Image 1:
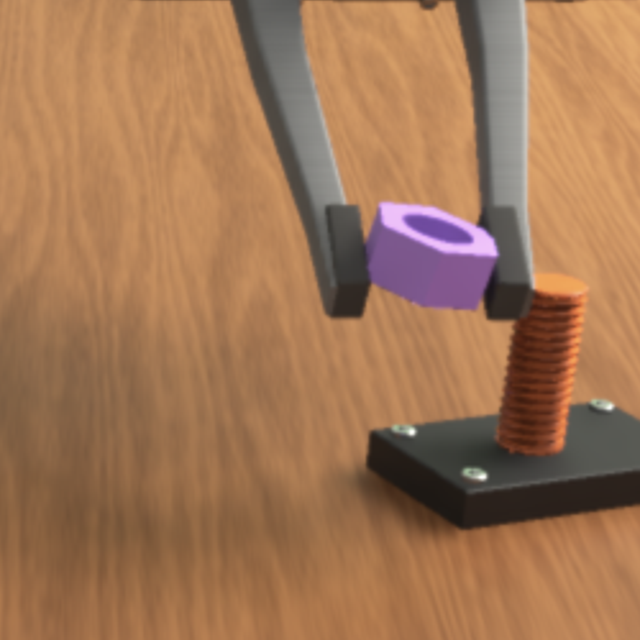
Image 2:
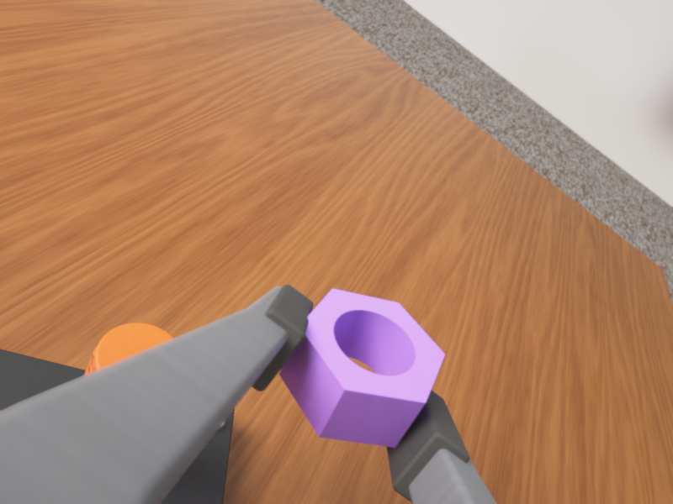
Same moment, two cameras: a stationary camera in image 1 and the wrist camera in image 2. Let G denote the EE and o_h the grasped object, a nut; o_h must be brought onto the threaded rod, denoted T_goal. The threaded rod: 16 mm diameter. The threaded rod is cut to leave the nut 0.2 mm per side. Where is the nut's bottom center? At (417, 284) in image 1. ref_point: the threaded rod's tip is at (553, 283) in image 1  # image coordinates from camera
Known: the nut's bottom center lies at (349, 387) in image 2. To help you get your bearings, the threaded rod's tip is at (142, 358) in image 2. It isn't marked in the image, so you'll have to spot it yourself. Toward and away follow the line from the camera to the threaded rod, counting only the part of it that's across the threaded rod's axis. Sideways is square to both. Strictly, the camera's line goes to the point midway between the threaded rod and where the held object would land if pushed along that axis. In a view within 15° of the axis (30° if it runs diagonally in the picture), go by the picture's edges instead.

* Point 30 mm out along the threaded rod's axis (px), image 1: (572, 158)
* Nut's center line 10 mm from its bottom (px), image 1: (432, 243)
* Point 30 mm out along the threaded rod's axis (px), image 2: (200, 246)
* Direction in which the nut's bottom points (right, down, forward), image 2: [-0.33, 0.78, 0.54]
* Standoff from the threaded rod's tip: 4.5 mm
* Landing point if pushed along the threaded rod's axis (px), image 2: (338, 397)
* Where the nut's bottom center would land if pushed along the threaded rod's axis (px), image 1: (414, 303)
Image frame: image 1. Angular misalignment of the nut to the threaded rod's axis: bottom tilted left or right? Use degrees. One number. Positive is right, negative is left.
-12
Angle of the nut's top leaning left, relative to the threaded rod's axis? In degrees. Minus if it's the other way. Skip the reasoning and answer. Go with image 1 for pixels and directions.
-12
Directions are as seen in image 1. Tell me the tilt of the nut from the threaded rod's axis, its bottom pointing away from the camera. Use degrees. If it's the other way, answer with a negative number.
0
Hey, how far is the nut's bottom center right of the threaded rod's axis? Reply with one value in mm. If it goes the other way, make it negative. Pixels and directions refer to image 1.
-29.5
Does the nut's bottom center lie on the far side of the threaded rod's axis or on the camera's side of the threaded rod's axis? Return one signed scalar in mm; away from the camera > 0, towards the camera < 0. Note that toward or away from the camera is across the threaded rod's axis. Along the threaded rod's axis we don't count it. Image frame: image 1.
-26.6
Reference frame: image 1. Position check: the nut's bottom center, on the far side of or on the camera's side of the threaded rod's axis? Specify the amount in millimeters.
Camera's side, 26.6 mm
